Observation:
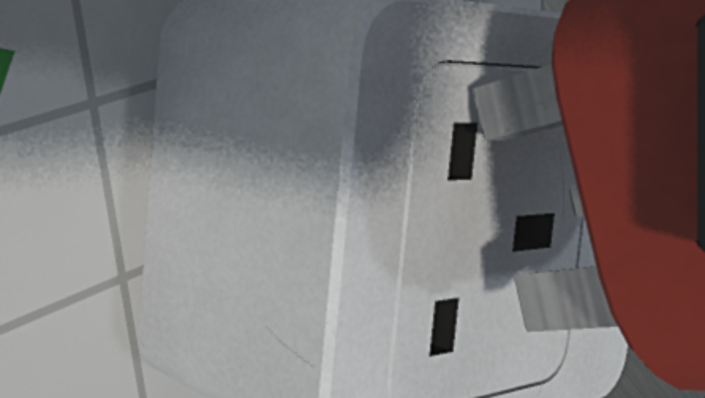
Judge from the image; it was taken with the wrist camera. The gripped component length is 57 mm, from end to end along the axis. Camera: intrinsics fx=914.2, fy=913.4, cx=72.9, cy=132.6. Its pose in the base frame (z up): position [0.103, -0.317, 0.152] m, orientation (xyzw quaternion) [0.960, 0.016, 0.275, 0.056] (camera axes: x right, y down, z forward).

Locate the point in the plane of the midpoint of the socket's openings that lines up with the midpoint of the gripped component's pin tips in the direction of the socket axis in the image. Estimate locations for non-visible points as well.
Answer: [503, 194]

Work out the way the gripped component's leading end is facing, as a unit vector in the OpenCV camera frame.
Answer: [-0.51, 0.23, 0.83]

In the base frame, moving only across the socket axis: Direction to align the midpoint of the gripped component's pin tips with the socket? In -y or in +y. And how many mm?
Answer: -y, 5 mm

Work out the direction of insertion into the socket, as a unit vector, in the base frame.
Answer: [0.00, 0.00, -1.00]

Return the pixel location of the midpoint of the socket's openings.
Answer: [499, 235]

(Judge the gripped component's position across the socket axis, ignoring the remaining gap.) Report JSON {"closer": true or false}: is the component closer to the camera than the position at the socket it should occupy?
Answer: {"closer": true}

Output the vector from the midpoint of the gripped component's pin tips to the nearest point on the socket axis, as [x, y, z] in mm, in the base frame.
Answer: [0.3, -5.4, 0.0]

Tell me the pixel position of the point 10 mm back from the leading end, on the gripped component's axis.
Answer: [637, 188]

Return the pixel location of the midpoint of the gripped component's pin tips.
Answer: [553, 203]

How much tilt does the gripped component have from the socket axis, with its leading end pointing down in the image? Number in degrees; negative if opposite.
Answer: 20

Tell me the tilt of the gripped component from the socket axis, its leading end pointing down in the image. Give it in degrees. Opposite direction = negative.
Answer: 20

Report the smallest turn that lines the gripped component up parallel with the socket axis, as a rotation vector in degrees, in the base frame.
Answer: [20, 0, 0]

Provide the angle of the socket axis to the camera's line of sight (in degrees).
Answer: 58°

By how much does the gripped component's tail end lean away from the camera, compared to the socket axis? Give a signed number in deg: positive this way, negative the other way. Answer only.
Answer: -4

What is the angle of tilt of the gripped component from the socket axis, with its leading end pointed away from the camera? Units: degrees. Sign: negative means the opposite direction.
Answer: 4

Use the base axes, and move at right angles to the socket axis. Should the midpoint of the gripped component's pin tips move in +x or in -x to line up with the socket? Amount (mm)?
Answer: 0 mm
